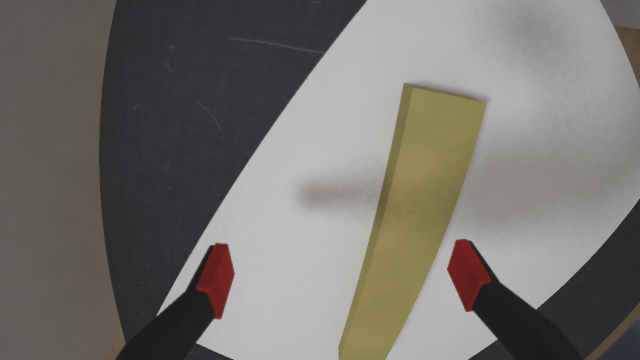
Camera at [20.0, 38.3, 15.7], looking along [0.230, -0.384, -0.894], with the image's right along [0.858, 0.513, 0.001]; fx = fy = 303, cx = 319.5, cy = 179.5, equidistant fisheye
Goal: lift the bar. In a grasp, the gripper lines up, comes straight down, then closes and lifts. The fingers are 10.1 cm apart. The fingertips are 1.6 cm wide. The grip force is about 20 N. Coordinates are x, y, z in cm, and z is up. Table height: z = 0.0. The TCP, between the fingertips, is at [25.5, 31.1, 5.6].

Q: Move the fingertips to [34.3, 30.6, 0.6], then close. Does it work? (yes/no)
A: no

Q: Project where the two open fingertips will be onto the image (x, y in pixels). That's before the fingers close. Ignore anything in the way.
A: [368, 265] and [497, 255]

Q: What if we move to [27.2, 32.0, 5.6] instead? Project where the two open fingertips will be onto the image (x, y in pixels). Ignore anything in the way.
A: [273, 260] and [483, 252]

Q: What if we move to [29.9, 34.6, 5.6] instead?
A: [357, 247] and [544, 233]
